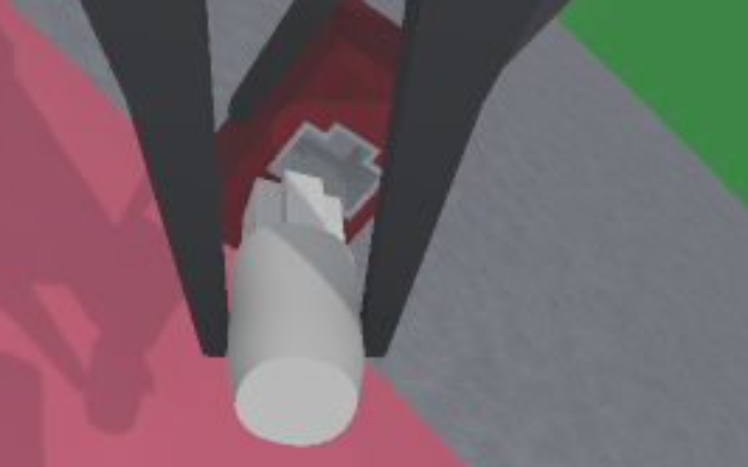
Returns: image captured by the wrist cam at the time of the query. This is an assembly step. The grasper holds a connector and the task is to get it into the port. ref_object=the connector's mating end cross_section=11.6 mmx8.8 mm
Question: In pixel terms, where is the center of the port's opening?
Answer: [328, 171]
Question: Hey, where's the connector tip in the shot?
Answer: [291, 207]
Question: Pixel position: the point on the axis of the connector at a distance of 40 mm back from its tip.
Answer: [296, 402]
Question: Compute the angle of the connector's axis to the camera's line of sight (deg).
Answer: 32°
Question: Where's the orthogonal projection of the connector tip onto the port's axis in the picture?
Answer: [329, 185]
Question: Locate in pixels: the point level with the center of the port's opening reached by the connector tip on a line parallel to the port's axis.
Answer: [291, 192]
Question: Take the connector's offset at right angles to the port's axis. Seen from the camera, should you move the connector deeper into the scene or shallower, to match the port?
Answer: Shallower
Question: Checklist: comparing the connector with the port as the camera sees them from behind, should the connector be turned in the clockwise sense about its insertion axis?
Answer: Yes
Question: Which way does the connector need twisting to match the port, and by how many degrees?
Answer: Clockwise, 18°
